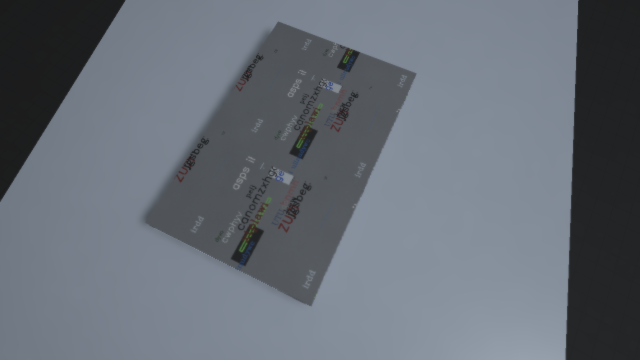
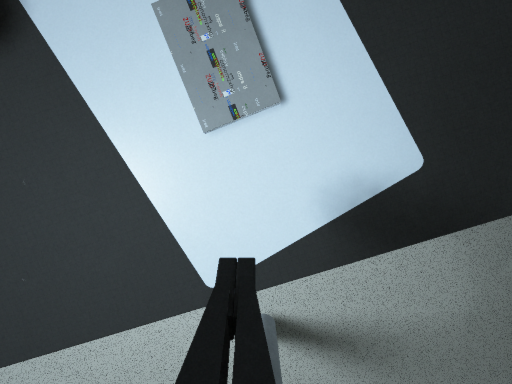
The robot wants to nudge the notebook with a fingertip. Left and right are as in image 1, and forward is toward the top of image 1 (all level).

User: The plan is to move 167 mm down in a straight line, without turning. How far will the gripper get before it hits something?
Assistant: About 139 mm
